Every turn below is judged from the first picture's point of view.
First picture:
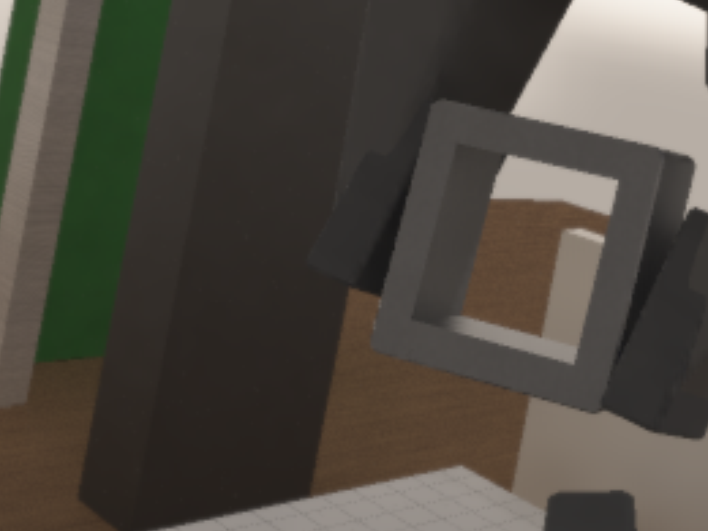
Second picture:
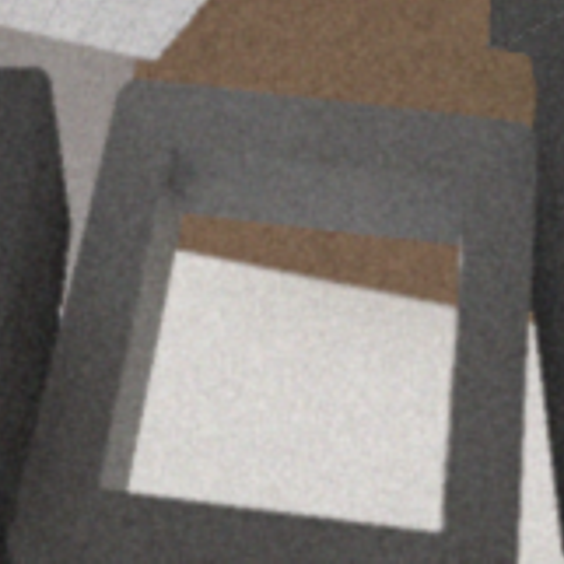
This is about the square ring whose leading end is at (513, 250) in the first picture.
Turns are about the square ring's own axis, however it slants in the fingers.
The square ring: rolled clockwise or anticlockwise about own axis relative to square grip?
Anticlockwise
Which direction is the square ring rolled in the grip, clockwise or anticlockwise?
Anticlockwise
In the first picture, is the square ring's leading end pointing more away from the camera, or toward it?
Toward
